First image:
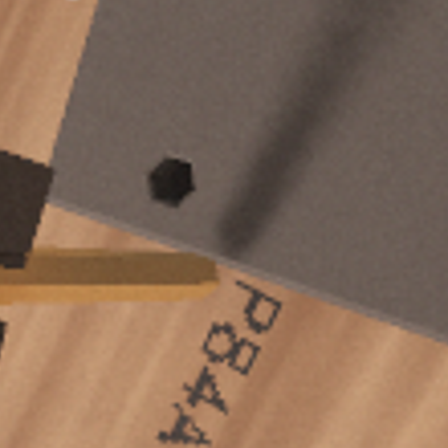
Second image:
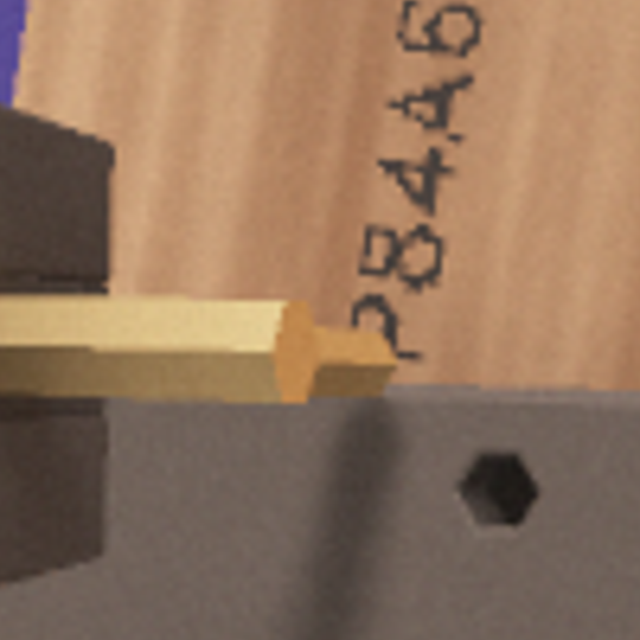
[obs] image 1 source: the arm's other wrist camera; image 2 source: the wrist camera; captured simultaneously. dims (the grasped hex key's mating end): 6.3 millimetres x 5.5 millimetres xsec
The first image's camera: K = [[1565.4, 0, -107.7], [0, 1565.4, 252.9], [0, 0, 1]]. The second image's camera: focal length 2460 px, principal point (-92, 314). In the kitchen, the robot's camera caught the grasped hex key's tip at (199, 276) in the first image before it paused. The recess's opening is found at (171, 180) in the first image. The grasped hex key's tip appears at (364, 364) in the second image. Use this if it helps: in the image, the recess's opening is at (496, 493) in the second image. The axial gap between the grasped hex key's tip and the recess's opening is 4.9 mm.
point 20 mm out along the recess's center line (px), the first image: (108, 170)
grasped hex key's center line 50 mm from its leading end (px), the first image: (13, 274)
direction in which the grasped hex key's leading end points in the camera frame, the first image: [0.55, 0.02, 0.83]
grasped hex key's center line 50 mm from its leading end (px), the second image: (82, 351)
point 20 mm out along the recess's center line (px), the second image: (407, 502)
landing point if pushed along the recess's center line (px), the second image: (386, 364)
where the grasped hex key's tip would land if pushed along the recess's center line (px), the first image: (213, 276)
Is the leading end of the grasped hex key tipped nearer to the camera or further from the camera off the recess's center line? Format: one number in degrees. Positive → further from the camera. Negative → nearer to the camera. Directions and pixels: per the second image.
+0.5
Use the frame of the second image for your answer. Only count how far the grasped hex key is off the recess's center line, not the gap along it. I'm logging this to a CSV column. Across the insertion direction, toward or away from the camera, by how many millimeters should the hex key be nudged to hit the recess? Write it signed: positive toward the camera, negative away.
9
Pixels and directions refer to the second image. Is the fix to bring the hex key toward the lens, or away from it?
Toward the lens, 9 mm.
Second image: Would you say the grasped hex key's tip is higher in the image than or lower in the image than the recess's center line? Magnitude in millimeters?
higher, 11 mm
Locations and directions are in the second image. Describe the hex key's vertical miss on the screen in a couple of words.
Too far up
